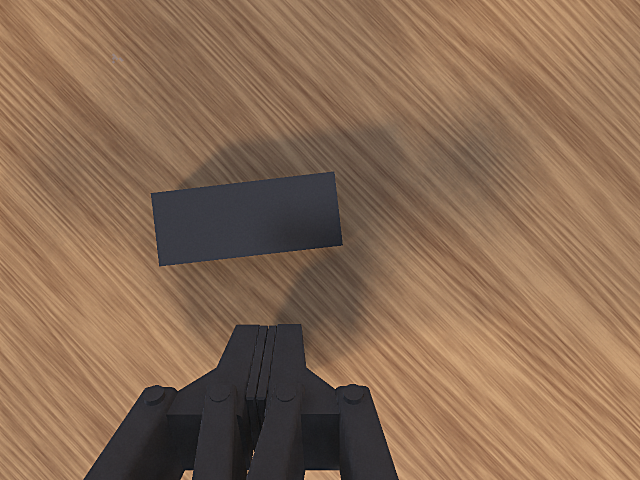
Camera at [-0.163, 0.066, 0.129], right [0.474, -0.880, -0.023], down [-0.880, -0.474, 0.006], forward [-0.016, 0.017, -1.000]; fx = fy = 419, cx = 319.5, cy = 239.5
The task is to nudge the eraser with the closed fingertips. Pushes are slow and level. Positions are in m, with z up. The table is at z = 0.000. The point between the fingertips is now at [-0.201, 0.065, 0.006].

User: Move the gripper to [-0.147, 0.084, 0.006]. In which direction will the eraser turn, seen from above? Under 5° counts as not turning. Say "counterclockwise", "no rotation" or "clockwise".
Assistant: counterclockwise
